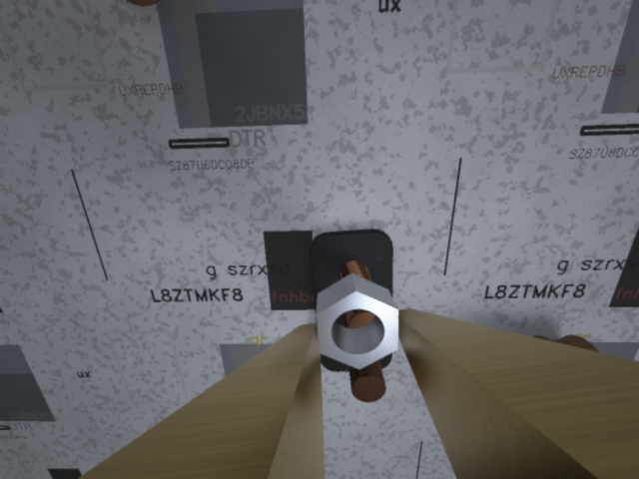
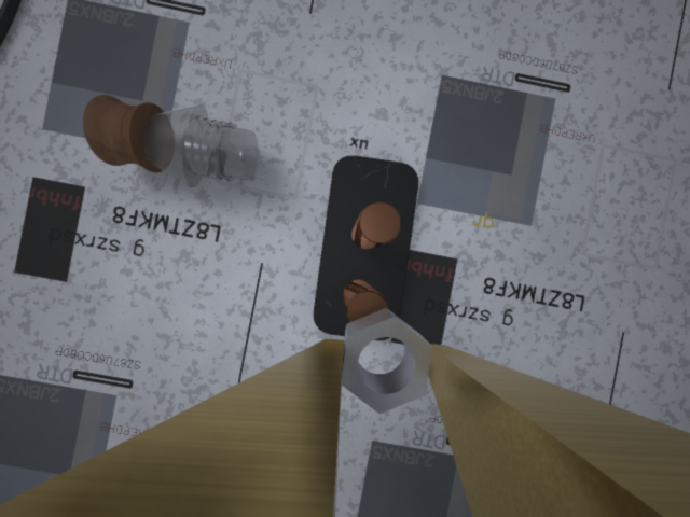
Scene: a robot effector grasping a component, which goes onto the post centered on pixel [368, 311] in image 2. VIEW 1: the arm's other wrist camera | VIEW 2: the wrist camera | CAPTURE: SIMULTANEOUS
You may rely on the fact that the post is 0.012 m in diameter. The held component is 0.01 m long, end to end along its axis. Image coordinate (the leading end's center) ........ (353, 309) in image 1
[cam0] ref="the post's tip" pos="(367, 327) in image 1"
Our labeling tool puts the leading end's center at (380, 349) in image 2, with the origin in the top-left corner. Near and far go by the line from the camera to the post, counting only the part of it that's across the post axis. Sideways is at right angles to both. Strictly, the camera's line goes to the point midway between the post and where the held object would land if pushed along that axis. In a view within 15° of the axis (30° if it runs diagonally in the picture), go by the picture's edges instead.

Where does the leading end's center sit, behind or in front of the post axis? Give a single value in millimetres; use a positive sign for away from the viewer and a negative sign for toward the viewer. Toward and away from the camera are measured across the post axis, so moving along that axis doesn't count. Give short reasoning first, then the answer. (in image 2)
Image 2: leading end at (380, 349), post at (368, 311)
Image 1: leading end at (353, 309), post at (367, 327)
Let g be the gap along the axis, d the offset away from image 2's camera, and s the offset to the right in image 2
s ≈ -1.5 mm
In image 2 it looks 9.9 mm out along the axis: 0.22 g + 0.97 d + 0.05 s = 9.9
In image 1 it looks -5.5 mm out along the axis: 0.62 g - 0.72 d + 0.32 s = -5.5
Solving: g = 3.0 mm, d = 9.6 mm
So: +9.6
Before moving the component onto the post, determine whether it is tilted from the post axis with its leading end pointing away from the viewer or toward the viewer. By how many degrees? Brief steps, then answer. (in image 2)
If it were straight, the component would be seen about 20° from end-on
It's seen about 21° from end-on
Its tail end leans 21 - 20 = 1° away from the viewer, so its leading end points toward the viewer
So: Toward, 1°
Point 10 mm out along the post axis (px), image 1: (372, 352)
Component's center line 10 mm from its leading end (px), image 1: (357, 331)
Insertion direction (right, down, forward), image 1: [0.03, -0.31, 0.95]
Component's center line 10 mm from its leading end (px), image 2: (386, 365)
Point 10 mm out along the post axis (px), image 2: (372, 320)
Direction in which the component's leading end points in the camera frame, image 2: [-0.02, -0.02, 1.00]
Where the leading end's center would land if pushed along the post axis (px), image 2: (378, 345)
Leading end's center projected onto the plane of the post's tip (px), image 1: (352, 303)
